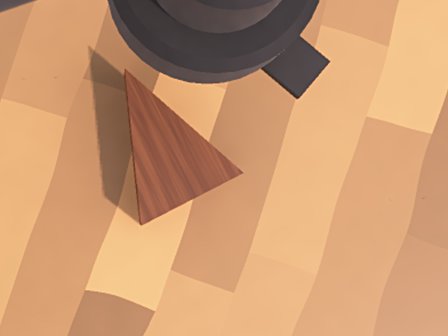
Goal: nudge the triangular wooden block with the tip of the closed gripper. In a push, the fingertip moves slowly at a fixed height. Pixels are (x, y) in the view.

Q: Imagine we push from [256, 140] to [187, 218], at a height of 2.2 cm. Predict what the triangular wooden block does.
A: It slides, and turns clockwise by about 50° (seen from above).
